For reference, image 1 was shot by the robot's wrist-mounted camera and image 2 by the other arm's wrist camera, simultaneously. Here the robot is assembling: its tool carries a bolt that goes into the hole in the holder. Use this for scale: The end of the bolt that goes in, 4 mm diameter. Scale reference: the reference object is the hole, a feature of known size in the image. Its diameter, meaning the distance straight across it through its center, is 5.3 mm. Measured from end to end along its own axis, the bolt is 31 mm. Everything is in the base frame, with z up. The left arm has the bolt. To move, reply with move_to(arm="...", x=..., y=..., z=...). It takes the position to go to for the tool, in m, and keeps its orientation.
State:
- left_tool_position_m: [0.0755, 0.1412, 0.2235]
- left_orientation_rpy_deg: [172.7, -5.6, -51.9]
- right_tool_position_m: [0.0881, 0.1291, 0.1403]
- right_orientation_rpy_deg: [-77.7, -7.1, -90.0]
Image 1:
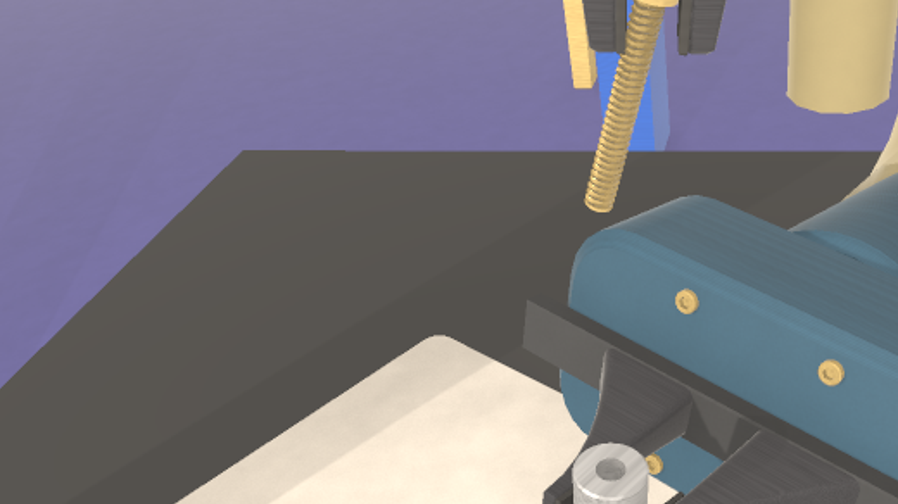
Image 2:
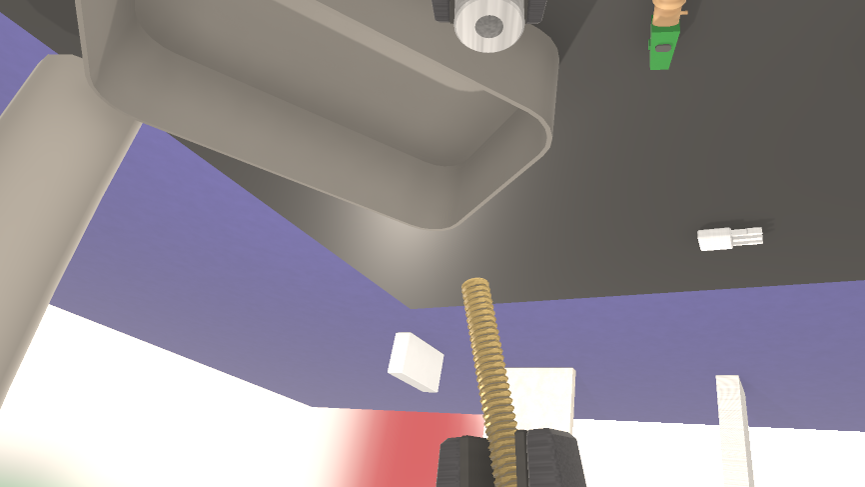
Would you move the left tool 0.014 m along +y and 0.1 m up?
move_to(arm="left", x=0.0755, y=0.1552, z=0.3235)
